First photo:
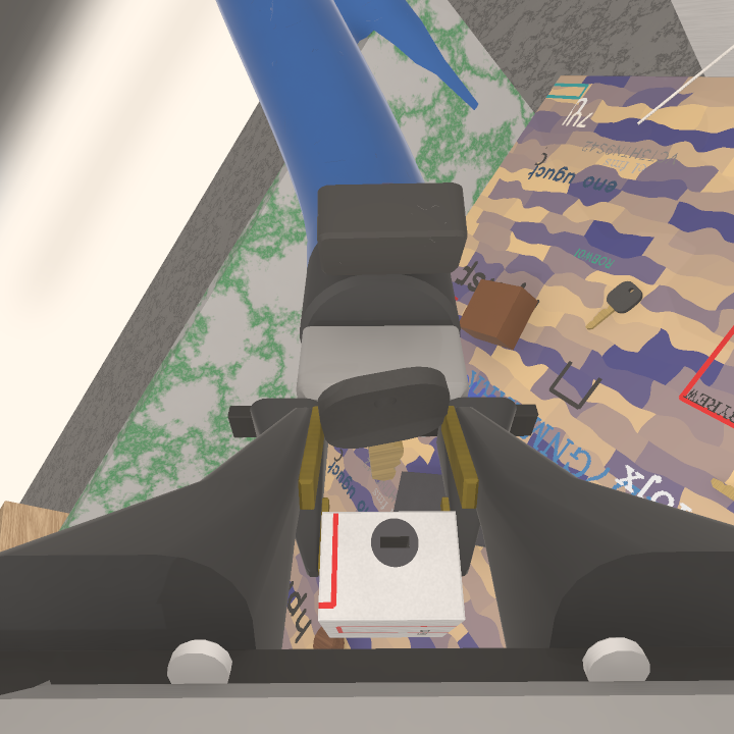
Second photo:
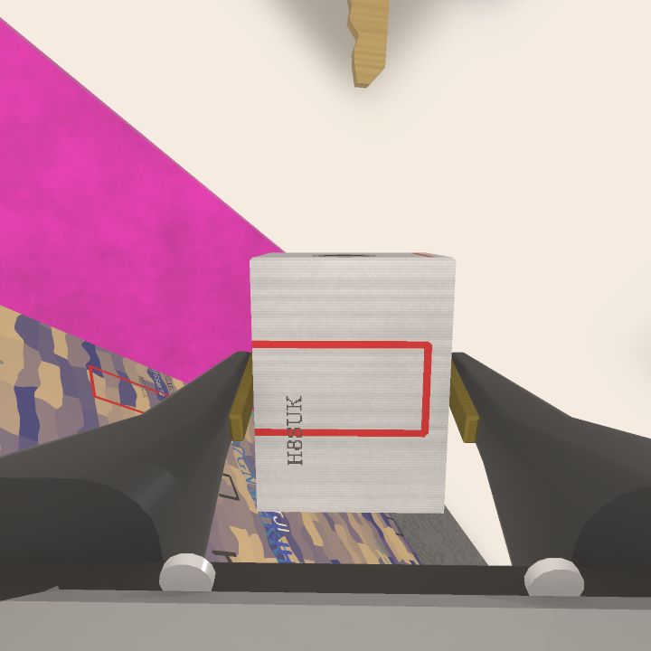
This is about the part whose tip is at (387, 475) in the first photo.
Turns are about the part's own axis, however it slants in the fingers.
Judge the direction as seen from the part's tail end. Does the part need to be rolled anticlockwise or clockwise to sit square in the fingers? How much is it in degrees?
clockwise, 10 degrees
